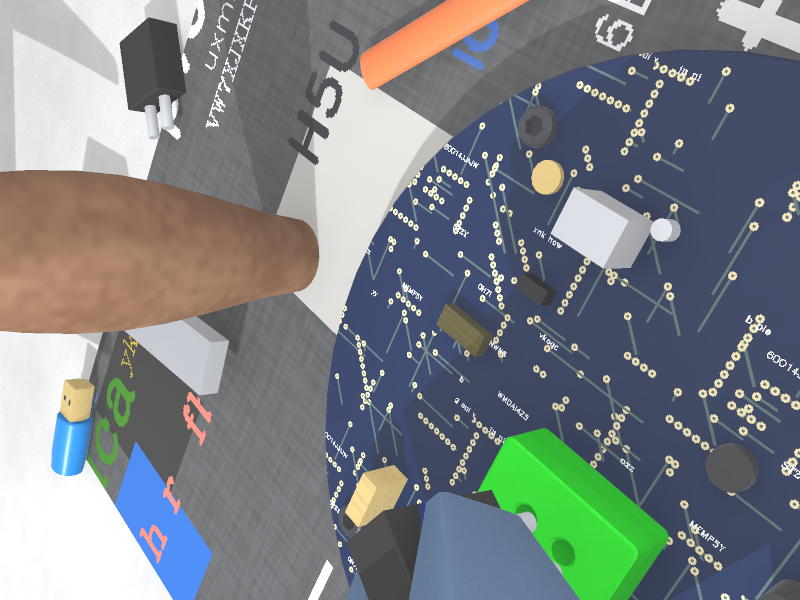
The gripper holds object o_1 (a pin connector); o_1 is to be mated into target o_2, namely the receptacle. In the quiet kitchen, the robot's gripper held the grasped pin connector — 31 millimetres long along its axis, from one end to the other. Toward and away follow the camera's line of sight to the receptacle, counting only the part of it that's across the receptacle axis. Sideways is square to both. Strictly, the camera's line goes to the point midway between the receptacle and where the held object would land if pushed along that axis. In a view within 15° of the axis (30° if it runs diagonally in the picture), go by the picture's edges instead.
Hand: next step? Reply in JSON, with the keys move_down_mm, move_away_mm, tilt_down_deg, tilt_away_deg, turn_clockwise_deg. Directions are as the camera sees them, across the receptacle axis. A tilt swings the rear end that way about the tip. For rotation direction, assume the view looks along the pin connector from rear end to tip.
{"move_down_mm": -1.5, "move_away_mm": 3.0, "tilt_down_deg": 5, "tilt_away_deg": -2, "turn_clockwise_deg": -21}
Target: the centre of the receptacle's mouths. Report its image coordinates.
[542, 535]
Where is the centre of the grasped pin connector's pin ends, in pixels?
[540, 547]
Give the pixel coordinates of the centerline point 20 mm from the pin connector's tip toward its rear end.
[447, 573]
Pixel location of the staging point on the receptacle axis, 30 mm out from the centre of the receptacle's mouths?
[414, 590]
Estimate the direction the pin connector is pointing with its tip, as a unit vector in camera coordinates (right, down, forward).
[0.74, 0.04, 0.67]
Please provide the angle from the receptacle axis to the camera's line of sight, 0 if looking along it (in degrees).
37°
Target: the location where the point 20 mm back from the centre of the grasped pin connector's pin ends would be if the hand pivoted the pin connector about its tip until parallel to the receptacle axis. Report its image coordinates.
[456, 585]
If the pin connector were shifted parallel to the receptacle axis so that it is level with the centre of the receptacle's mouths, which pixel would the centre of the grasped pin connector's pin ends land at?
[560, 538]
